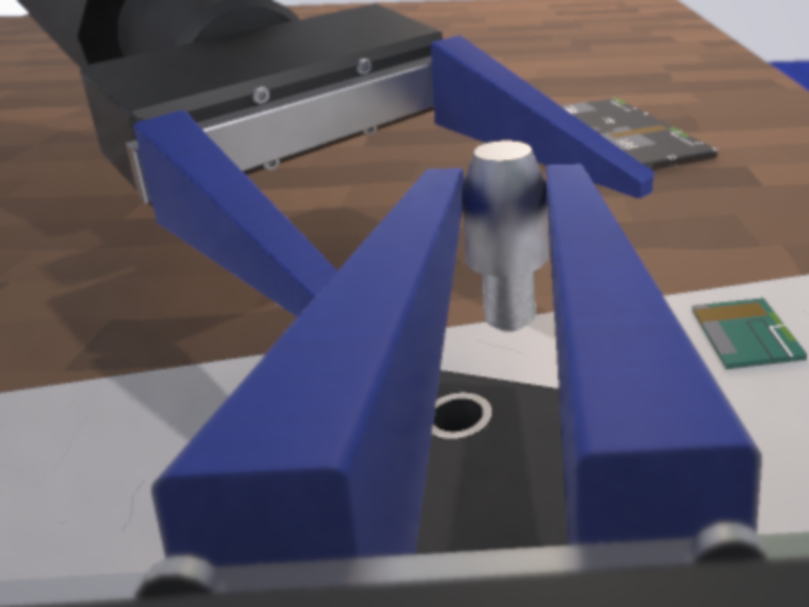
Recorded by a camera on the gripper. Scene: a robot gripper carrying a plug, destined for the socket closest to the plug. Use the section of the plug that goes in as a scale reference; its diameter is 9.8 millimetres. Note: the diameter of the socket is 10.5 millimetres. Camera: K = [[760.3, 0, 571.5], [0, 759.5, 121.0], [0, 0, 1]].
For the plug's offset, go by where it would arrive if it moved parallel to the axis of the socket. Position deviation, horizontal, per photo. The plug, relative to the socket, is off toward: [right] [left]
Right
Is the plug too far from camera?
No
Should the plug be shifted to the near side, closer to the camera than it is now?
No
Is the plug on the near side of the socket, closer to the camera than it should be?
Yes
